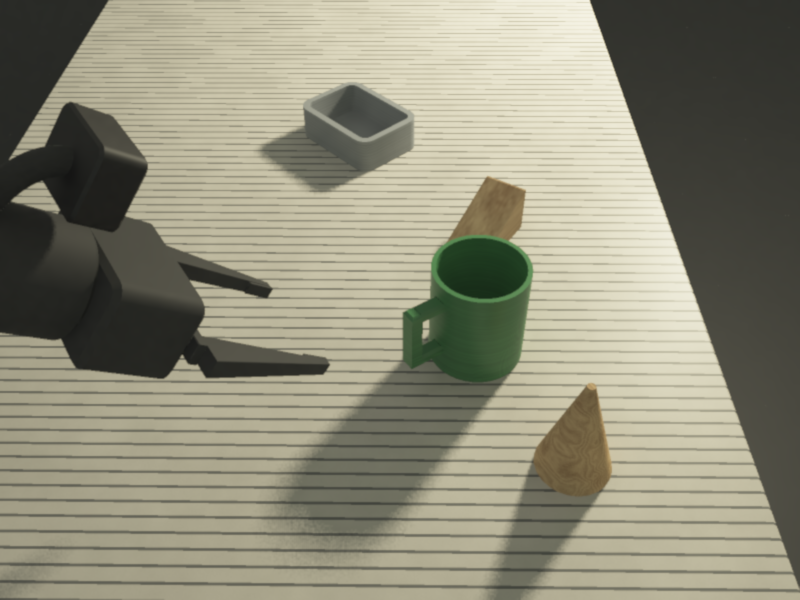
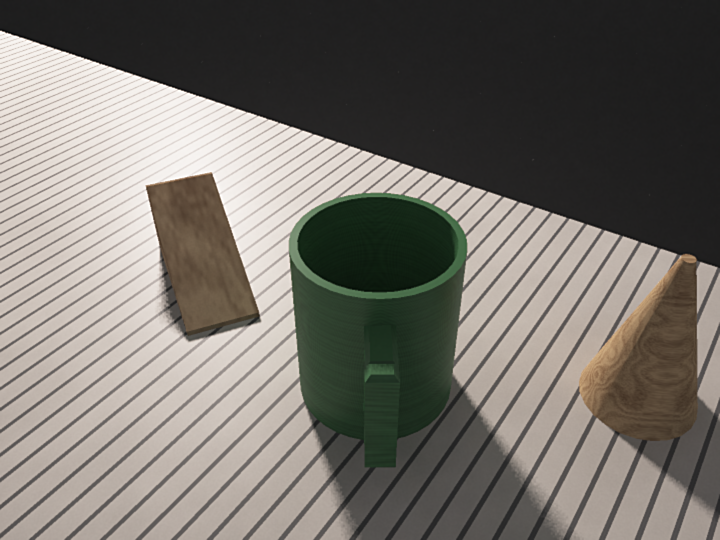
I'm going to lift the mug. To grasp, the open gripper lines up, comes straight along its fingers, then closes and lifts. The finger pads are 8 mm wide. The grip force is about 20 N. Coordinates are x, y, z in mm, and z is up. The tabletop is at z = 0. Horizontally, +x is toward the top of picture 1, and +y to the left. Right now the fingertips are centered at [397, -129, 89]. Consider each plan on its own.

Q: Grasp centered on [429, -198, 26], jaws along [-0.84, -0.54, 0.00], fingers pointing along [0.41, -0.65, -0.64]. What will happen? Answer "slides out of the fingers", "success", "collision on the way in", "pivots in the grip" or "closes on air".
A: success

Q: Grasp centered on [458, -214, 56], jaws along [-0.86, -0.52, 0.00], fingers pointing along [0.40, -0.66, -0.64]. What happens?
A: It's held firmly, and lifts cleanly.

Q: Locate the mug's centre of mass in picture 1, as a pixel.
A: [471, 317]

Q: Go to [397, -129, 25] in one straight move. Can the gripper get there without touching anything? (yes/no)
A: yes

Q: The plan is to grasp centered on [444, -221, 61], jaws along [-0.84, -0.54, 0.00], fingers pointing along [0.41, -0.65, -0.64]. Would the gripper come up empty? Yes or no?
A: No

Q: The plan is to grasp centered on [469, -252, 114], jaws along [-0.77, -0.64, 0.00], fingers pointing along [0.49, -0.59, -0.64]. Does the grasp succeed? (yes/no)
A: no

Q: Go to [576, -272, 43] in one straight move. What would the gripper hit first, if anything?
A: The mug

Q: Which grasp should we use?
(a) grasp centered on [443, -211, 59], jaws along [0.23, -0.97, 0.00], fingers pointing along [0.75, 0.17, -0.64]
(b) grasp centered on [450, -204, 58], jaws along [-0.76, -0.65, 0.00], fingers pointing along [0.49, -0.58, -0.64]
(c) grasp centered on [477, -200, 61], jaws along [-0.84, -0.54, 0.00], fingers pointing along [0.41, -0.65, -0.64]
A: (b)

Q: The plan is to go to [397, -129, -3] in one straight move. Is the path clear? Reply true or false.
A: false

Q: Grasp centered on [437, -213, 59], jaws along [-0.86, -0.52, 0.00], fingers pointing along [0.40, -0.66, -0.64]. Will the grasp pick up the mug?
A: Yes

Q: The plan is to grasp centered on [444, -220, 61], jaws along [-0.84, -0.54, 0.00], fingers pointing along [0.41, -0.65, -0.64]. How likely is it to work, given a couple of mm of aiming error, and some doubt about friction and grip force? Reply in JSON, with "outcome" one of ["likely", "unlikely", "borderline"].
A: {"outcome": "likely"}

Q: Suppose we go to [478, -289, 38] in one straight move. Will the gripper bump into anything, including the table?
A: Yes
